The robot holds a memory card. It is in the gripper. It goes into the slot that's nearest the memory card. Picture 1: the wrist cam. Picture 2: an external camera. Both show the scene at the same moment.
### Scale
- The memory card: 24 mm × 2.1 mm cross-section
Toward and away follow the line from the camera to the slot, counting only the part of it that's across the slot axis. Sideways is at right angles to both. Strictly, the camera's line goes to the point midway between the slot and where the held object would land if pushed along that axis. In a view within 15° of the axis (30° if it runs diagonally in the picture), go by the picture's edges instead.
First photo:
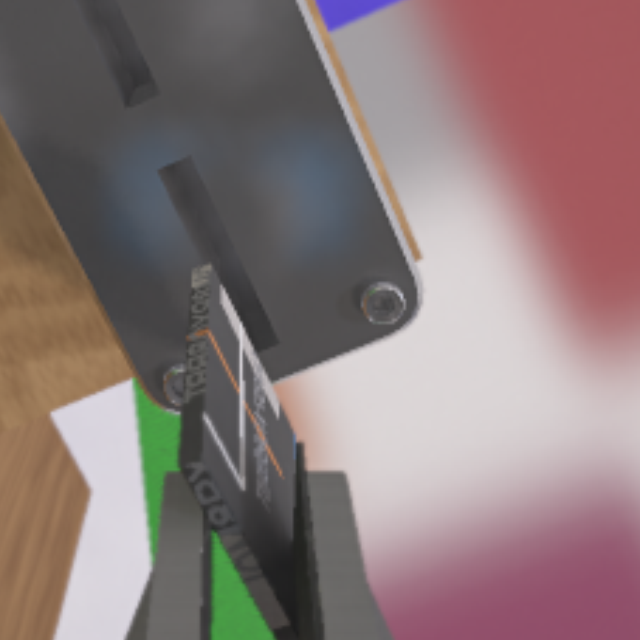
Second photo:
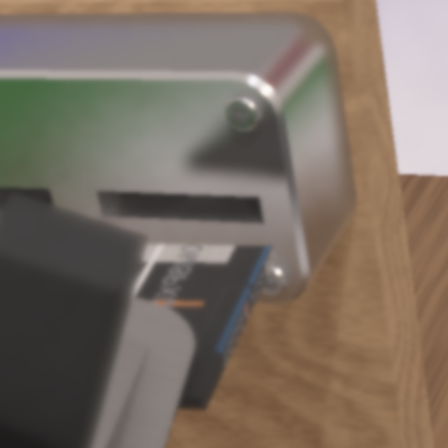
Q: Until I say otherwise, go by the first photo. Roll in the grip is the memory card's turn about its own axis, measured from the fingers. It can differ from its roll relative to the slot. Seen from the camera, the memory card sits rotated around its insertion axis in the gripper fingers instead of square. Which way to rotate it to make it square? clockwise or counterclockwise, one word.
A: clockwise
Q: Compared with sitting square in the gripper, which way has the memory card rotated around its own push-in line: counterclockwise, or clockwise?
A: It has rotated counterclockwise, by 23 degrees.
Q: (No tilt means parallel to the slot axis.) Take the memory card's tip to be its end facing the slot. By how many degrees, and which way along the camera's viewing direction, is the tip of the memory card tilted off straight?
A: 6° toward the camera
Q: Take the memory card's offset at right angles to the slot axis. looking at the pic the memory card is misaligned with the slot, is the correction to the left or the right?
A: to the left
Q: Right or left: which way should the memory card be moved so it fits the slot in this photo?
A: left
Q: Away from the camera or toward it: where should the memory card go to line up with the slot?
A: Toward it
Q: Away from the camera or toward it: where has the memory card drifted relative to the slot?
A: Away from it
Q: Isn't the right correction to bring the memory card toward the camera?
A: Yes
